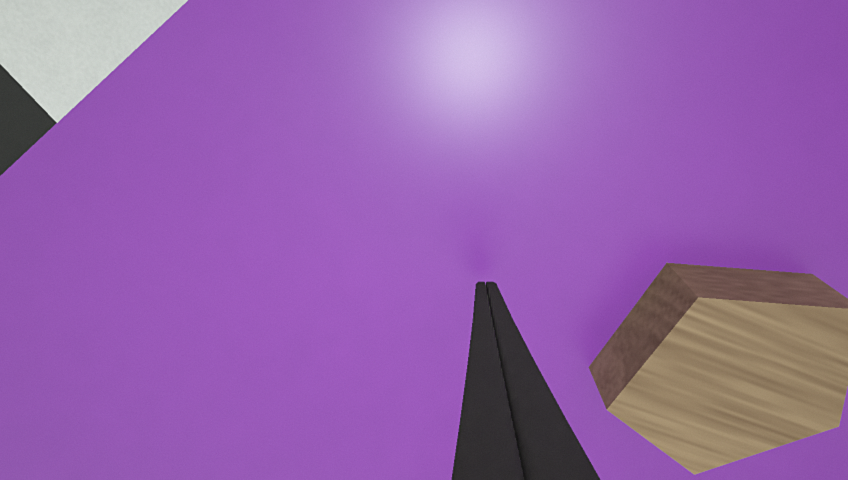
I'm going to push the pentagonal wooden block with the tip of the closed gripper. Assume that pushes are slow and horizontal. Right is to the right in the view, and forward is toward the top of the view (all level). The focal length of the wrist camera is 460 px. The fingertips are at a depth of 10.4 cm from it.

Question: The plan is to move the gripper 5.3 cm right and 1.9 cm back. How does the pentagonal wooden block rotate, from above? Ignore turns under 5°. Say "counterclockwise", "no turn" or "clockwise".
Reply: no turn

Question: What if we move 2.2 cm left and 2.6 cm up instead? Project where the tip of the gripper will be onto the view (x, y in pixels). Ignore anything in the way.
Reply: (376, 369)

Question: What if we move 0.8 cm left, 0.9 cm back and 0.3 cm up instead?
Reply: (449, 330)
